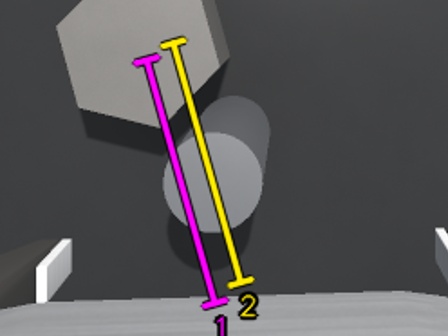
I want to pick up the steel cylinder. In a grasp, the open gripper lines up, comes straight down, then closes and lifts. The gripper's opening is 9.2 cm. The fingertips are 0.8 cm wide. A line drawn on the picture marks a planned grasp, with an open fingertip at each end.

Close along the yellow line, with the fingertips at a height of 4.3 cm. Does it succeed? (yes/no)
yes
